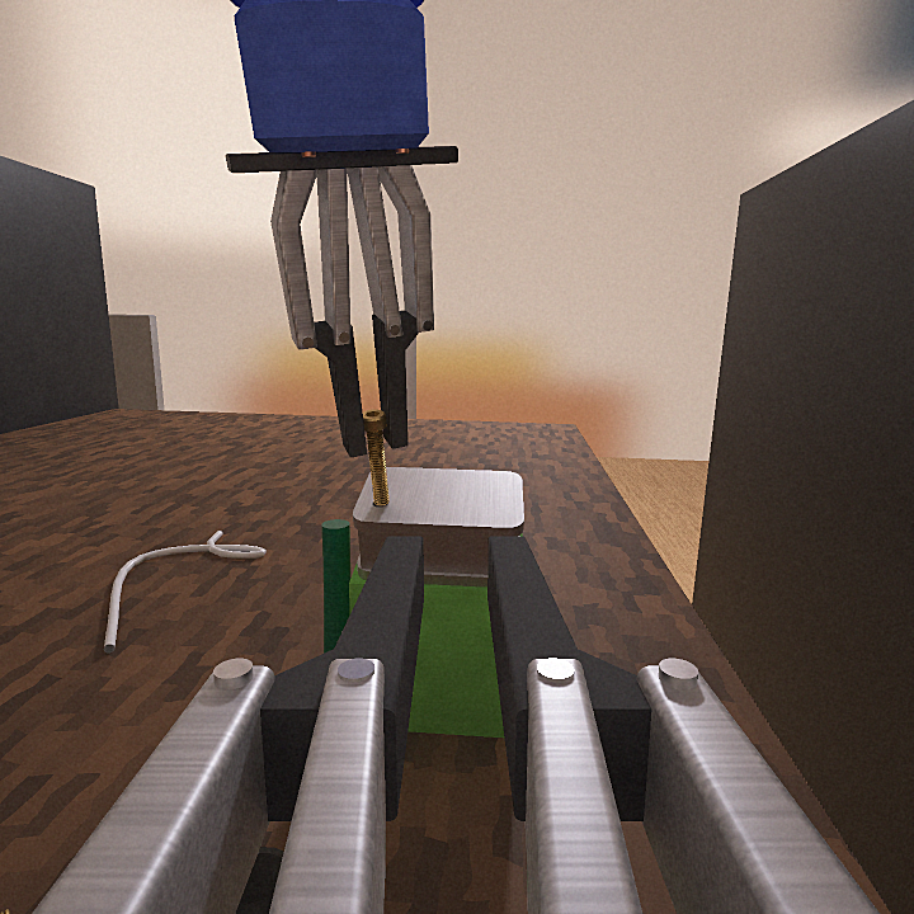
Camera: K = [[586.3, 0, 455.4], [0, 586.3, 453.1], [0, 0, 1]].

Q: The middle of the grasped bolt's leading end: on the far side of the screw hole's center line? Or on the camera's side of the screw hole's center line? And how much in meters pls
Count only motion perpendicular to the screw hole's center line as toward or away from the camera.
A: 0.000 m

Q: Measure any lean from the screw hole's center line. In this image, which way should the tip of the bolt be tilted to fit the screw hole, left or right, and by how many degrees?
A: Left, 2 degrees

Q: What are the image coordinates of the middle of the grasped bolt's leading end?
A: x=381, y=502

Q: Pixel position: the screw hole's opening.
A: x=380, y=503

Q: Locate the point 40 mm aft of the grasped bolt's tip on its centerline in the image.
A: x=374, y=431

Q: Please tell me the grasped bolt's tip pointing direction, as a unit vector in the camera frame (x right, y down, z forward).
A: [0.03, 0.88, 0.47]

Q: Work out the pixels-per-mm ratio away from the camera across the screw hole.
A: 1.0

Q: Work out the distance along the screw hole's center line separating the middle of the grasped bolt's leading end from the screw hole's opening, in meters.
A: 0.000 m

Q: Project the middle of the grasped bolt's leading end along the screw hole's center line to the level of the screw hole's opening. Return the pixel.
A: x=381, y=502

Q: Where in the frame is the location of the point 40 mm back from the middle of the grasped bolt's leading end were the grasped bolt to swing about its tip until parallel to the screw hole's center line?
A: x=377, y=430
